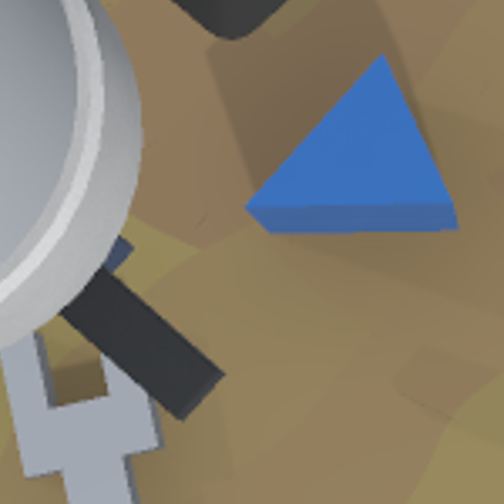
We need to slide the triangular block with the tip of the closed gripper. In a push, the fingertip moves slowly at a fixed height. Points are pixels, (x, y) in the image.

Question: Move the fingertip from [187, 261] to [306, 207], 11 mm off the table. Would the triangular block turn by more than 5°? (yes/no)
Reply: no
